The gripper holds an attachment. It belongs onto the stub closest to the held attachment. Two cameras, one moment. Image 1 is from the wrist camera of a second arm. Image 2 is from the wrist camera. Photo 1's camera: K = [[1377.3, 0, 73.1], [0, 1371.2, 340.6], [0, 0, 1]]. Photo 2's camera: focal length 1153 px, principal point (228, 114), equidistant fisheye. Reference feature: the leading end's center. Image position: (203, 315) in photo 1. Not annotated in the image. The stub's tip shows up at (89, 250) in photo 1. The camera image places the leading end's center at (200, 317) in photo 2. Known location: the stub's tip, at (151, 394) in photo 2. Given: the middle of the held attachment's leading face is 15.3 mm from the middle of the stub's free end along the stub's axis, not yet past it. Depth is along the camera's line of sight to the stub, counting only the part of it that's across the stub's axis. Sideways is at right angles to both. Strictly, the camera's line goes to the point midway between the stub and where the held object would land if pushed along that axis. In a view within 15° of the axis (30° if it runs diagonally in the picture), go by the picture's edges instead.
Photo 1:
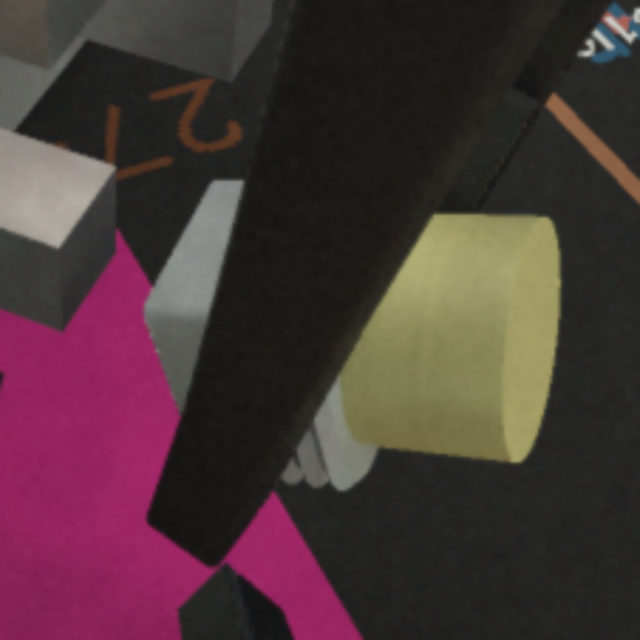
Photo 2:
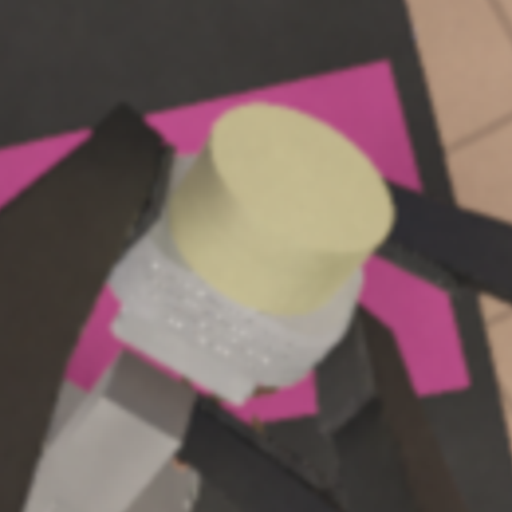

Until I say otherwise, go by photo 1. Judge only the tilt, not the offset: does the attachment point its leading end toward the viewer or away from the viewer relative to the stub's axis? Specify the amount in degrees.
Away, 12 deg
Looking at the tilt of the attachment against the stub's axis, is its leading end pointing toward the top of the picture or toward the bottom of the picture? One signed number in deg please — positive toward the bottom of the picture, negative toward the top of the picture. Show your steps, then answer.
Leading end at (203, 315)
30 mm back along its center line: (450, 332)
If it were straight, that would be at (443, 401)
The difference has a component of 66.6 px toward the top of the picture
At about 8.86 px/mm, that's 66.6 / 8.86 = 7.5 mm
Its rear end leans asin(7.5 / 30) = 14° that way, so its leading end points toward the bottom of the picture
=> 14
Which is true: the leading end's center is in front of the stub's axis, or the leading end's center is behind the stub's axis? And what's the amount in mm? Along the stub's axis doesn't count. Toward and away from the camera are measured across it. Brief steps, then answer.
Photo 1: leading end at (203, 315), stub at (89, 250)
Photo 2: leading end at (200, 317), stub at (151, 394)
Let g be the gap along the axis, d the offset away from photo 1's camera, and s the offset downward in photo 1
s ≈ 2.8 mm
In photo 1 it looks 15.7 mm out along the axis: 0.95 g + 0.32 d = 15.7
In photo 2 it looks -1.4 mm across the axis (right is positive): -0.77 d + 0.64 s = -1.4
Solving: g = 15.1 mm, d = 4.1 mm
=> Behind, 4.1 mm
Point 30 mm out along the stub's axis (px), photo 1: (321, 332)
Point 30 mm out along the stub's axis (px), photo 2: (246, 271)
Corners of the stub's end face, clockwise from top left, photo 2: (124, 346), (197, 391), (180, 443), (102, 396)
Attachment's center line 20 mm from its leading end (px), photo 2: (249, 250)
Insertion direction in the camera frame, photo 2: [-0.53, 0.76, 0.39]
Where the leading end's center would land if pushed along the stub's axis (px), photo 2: (155, 376)
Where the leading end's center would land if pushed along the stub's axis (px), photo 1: (91, 274)
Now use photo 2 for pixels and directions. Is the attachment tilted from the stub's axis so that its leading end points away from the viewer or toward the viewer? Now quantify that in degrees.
Away, 19 deg
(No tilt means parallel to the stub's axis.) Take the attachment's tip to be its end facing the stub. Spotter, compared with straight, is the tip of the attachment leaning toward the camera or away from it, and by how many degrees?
Away from the camera, 19°
